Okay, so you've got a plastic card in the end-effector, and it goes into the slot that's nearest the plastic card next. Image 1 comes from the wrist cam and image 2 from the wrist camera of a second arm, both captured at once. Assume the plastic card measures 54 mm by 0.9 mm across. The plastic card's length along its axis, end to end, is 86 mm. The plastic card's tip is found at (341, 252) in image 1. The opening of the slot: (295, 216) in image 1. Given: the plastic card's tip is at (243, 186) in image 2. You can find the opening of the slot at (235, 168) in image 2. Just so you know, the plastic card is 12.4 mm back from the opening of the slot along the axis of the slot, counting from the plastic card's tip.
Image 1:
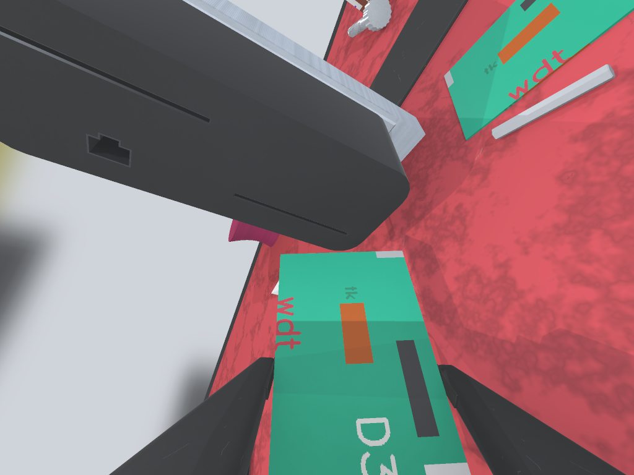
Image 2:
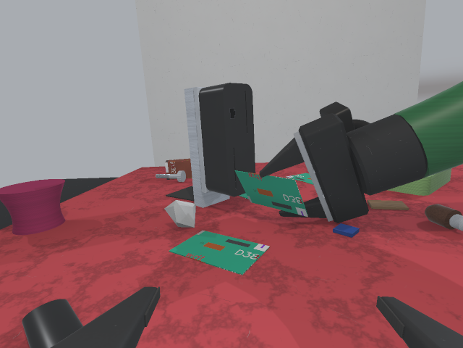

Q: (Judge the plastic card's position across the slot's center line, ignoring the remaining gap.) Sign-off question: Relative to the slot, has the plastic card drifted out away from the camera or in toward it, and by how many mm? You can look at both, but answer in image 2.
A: Out away from the camera, 7.1 mm
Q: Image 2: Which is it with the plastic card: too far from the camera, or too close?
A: Too far from the camera, 7.1 mm.
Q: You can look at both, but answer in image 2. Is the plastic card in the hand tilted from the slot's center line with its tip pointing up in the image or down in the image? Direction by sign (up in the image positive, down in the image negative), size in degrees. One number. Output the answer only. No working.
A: 0
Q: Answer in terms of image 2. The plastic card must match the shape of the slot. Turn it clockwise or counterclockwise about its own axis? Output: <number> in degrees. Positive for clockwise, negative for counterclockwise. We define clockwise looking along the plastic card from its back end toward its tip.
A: 29
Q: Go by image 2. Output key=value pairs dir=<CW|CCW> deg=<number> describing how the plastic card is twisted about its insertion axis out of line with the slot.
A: dir=CCW deg=29
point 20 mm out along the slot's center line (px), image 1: (295, 252)
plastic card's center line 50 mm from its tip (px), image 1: (356, 374)
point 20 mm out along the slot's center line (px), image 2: (246, 170)
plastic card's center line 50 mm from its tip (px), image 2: (274, 193)
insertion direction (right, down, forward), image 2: [-0.69, -0.11, 0.71]
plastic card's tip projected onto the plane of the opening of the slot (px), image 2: (236, 185)
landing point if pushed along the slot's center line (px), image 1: (339, 231)
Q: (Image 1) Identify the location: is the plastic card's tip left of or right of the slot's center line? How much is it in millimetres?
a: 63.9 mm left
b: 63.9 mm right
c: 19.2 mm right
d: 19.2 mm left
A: c
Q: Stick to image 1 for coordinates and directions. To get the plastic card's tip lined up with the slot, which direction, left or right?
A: left
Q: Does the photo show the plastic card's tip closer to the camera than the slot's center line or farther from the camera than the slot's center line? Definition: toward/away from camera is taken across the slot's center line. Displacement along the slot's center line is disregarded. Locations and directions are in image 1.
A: farther
